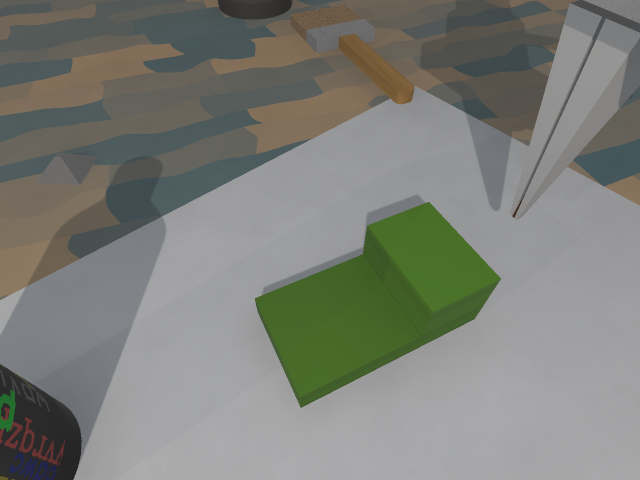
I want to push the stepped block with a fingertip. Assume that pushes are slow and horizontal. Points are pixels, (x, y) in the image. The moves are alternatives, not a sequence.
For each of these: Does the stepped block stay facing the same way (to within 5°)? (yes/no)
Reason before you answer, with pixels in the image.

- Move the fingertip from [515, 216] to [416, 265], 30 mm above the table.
Center of mass: [389, 292]
The line of the push goes through the center of mass.
That leaves almost no lever to turn it.
Answer: yes

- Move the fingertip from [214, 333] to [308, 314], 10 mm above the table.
Center of mass: [389, 292]
Looking along the push, its line passes 1 mm right of the center of mass.
That leaves almost no lever to turn it.
Answer: yes

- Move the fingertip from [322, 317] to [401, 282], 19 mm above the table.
Center of mass: [389, 292]
Looking along the push, its line passes 1 mm left of the center of mass.
That leaves almost no lever to turn it.
Answer: yes
